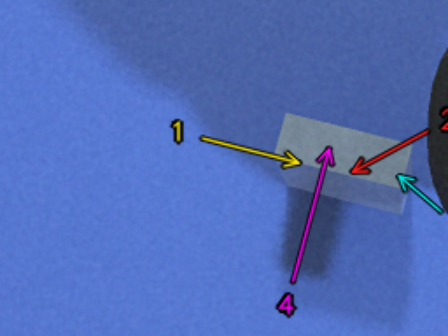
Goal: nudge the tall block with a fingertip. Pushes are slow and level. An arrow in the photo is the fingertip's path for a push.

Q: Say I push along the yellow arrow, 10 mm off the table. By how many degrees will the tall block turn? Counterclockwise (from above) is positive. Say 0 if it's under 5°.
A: 0
